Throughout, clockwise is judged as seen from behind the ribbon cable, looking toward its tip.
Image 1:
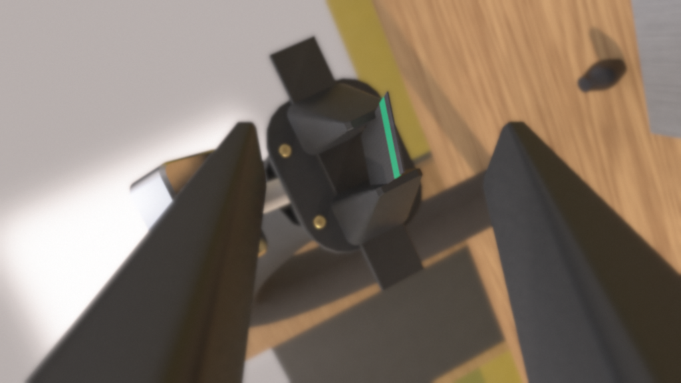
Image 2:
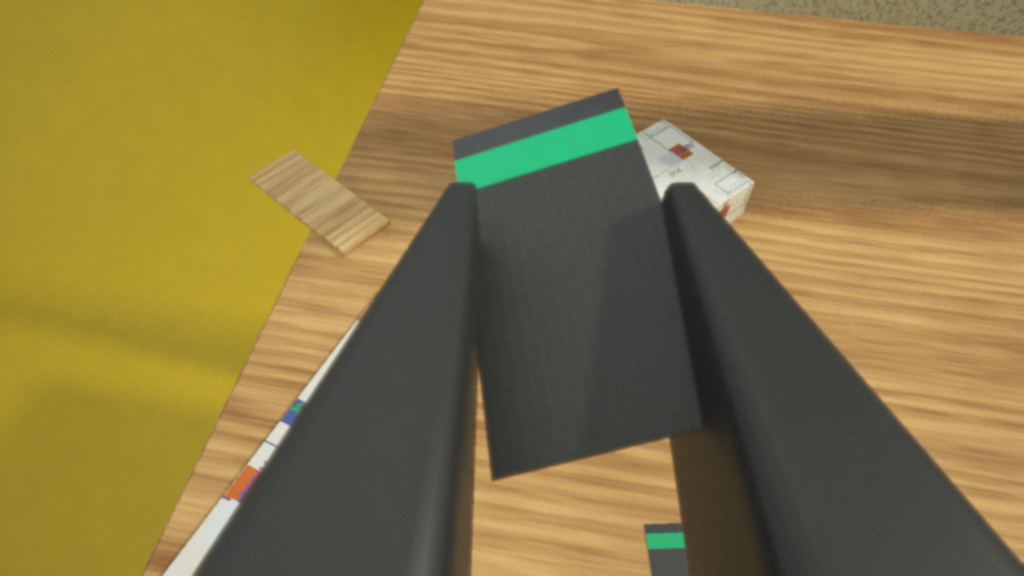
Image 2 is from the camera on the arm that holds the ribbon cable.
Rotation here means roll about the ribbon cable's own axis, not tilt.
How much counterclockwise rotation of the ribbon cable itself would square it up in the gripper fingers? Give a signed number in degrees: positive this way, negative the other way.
-16

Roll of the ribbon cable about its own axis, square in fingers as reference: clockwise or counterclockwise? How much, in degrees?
counterclockwise, 16°

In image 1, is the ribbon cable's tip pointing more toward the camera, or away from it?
toward
